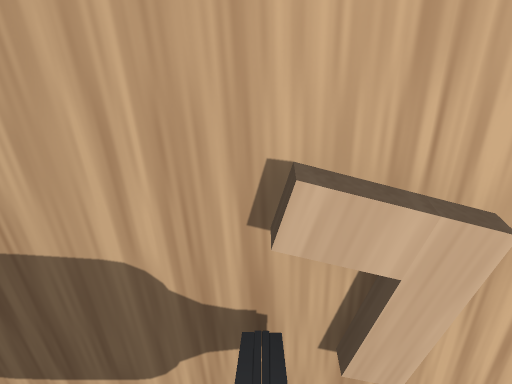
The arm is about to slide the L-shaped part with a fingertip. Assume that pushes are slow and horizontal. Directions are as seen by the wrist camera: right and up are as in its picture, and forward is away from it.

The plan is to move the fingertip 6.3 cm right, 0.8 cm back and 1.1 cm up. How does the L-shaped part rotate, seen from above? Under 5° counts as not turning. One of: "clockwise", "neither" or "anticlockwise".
anticlockwise
